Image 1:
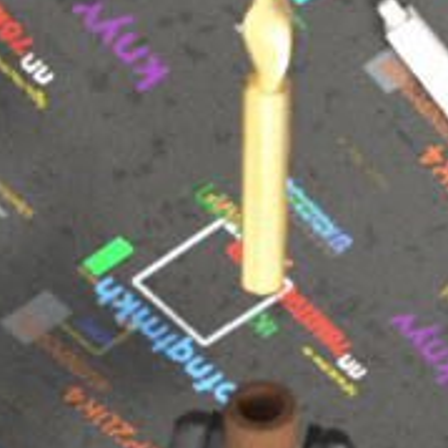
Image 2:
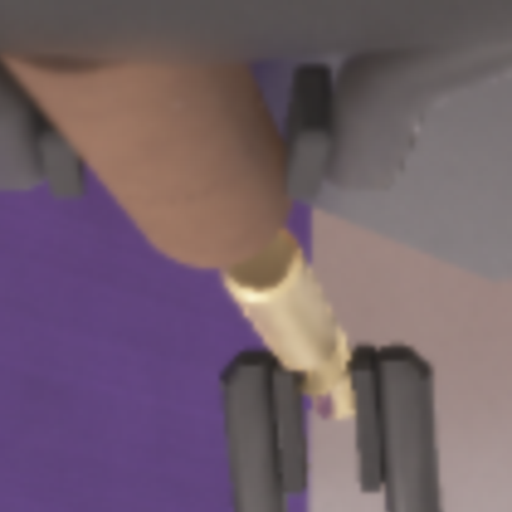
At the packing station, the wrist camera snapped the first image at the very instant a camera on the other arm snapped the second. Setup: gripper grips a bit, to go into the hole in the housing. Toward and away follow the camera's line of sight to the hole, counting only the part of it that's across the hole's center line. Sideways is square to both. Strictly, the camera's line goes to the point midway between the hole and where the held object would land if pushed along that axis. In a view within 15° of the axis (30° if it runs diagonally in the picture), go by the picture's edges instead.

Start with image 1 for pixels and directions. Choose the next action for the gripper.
It's lined up and straight, so guide it straight in.
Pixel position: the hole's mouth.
(260, 404)
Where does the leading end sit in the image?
(262, 281)
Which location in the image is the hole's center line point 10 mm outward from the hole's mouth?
(261, 353)
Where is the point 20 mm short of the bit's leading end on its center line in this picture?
(264, 164)
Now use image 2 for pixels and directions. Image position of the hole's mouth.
(213, 187)
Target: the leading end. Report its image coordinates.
(258, 259)
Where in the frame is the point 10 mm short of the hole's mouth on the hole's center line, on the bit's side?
(233, 220)
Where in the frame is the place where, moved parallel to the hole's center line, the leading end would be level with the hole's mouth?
(215, 187)
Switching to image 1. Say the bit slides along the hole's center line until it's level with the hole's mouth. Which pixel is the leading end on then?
(260, 405)
